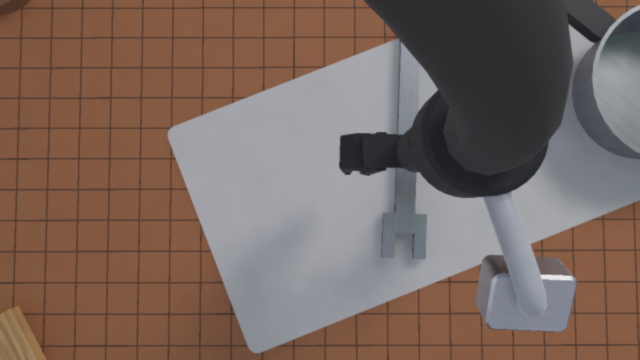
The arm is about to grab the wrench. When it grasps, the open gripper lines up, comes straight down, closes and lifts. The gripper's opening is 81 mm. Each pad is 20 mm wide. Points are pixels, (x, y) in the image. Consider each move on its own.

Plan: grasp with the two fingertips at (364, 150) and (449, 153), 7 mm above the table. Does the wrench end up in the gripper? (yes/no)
yes

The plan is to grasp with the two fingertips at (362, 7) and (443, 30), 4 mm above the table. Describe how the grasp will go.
It slips out as the fingers close.

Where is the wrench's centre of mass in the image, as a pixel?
(406, 152)

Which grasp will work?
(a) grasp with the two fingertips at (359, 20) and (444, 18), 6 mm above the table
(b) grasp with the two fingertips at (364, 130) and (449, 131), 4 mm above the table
(b)

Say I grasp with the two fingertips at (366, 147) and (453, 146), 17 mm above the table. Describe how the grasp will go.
The fingers miss it, and close on air.

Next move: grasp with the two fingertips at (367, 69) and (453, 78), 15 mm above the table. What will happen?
The fingers miss it, and close on air.

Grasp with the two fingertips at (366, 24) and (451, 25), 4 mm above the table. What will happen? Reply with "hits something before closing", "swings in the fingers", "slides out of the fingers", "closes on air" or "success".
swings in the fingers
